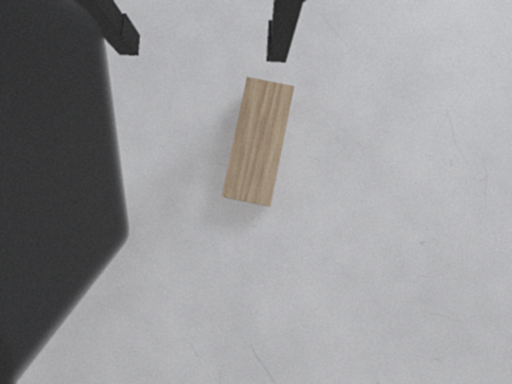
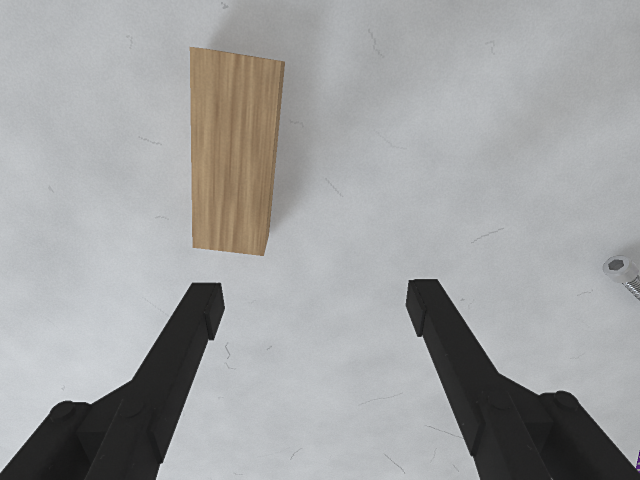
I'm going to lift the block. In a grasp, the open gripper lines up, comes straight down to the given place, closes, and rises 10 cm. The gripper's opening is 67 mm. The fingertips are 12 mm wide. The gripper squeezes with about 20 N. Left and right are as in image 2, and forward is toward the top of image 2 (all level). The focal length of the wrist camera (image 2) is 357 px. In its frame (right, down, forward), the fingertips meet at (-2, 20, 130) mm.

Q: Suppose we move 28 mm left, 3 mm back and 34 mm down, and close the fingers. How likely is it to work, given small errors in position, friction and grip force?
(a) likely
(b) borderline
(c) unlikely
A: b
